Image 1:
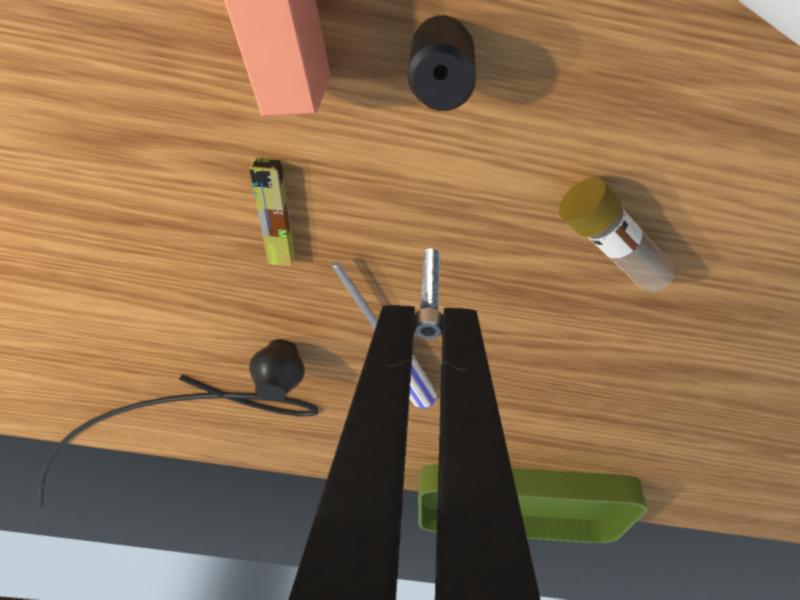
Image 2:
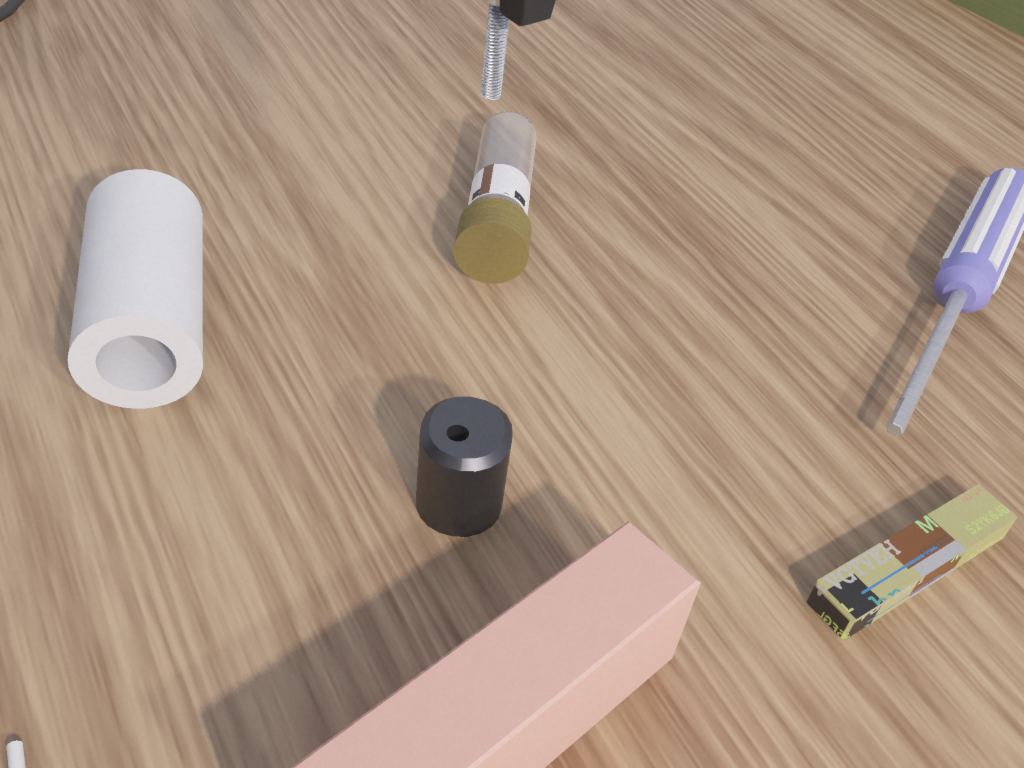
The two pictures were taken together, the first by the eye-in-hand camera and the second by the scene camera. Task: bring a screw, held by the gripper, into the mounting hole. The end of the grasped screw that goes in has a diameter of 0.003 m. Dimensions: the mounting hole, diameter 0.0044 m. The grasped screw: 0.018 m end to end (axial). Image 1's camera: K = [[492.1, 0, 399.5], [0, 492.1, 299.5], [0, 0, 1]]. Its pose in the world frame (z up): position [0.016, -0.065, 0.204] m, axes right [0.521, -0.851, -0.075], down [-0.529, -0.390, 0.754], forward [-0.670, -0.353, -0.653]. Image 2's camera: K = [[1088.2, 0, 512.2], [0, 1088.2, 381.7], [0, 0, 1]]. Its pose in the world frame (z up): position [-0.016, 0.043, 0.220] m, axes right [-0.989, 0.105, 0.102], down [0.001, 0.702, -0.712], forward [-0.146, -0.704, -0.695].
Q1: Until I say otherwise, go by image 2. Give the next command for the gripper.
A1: It's lined up and straight, so push it straight in.
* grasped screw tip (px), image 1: (432, 253)
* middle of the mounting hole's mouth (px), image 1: (440, 72)
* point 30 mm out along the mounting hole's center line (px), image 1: (438, 129)
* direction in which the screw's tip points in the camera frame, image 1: [0.08, -0.75, 0.65]
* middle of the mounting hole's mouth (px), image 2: (457, 433)
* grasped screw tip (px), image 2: (490, 95)
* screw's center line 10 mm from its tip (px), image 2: (497, 31)
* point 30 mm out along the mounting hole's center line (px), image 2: (469, 315)
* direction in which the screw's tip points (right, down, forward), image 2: [-0.10, 0.71, 0.70]
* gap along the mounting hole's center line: 72 mm
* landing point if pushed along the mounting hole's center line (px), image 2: (457, 433)
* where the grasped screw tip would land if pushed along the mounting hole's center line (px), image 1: (440, 72)
